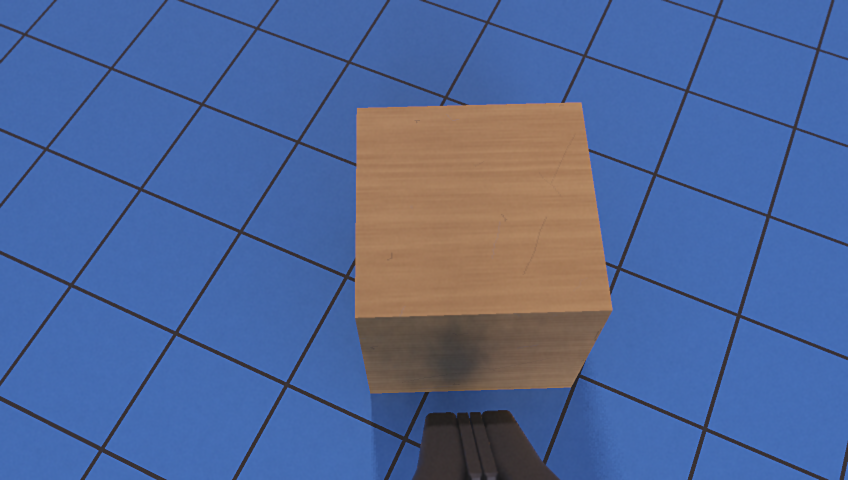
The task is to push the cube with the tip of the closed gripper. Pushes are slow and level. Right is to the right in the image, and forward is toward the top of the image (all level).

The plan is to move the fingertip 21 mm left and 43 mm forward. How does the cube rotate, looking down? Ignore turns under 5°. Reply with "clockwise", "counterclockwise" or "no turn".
clockwise

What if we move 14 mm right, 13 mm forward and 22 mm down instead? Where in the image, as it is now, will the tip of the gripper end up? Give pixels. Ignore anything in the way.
(525, 423)

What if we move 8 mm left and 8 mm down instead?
(427, 471)
